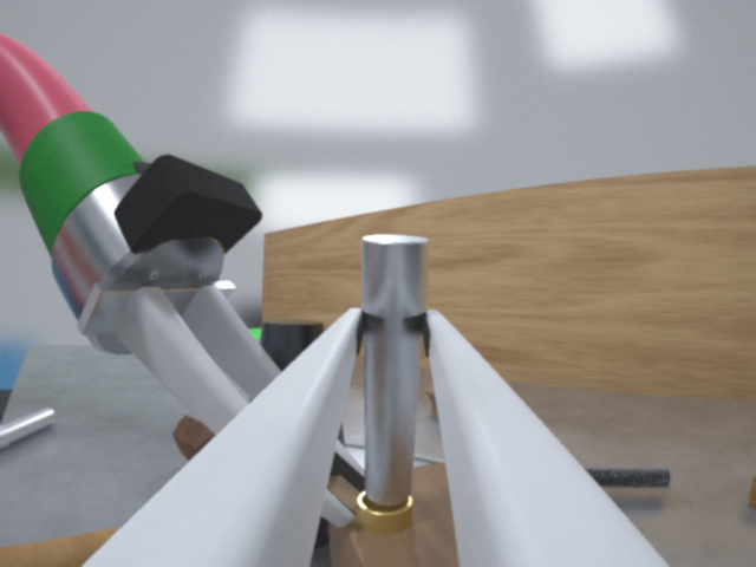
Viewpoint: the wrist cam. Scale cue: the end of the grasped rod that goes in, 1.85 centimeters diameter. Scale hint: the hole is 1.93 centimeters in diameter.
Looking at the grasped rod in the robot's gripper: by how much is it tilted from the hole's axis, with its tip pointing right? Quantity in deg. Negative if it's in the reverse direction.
0
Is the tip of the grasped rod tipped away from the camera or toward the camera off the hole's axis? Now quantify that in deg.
14° away
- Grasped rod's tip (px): (388, 489)
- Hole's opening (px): (385, 499)
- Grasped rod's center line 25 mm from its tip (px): (389, 440)
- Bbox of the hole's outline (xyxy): [361, 488, 409, 511]
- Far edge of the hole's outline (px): (385, 488)
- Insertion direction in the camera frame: [-0.01, 1.00, -0.03]
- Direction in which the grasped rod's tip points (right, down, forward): [-0.01, 0.98, 0.20]
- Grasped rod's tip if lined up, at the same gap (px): (385, 489)
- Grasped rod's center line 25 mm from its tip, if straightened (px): (389, 433)
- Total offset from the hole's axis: 1 mm
